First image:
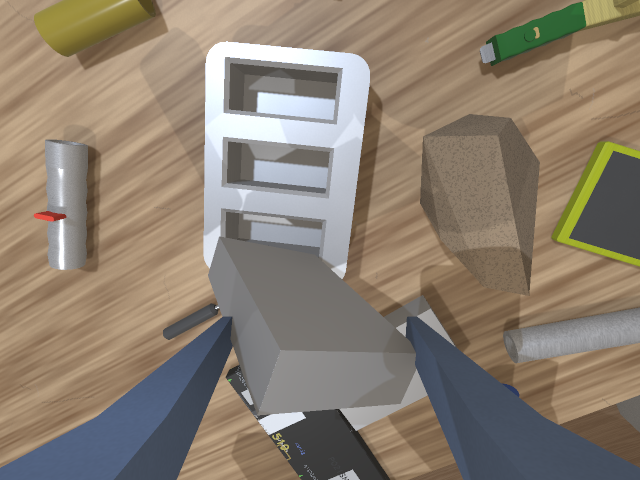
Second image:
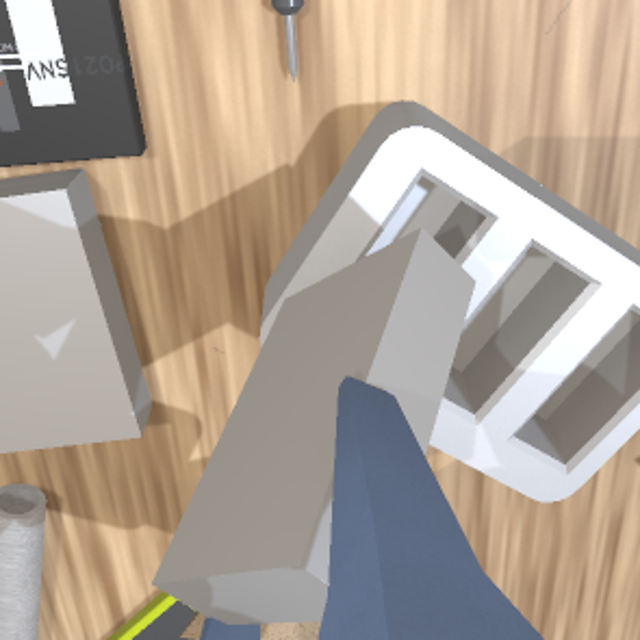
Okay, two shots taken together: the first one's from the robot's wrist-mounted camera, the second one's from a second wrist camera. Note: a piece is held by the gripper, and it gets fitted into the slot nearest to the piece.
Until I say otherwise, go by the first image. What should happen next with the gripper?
Swing the piece's tail end 28.7° left and 6.8° up in the image, pivoting on its tip. Twist it 14.1° counterclockwise, as seen from its tail end. Shift the piece 0.91 cm up in the image. Then slide it straight in.
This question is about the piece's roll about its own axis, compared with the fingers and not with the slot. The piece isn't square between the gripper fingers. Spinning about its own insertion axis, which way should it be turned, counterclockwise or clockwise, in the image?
counterclockwise
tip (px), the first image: (264, 264)
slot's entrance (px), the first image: (272, 237)
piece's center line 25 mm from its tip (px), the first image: (282, 288)
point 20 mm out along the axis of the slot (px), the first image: (263, 247)
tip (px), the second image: (373, 291)
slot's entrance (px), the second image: (398, 277)
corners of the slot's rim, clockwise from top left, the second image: (423, 178), (488, 219), (376, 364), (315, 330)
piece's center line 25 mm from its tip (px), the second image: (343, 369)
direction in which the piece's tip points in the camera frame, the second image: [0.32, -0.77, 0.55]
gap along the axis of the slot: 1.78 cm
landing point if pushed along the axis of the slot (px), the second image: (369, 262)
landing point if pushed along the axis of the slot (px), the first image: (272, 253)
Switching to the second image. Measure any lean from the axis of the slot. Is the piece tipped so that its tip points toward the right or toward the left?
Its tip points toward the right.
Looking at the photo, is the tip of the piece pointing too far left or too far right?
It's pointing too far right.
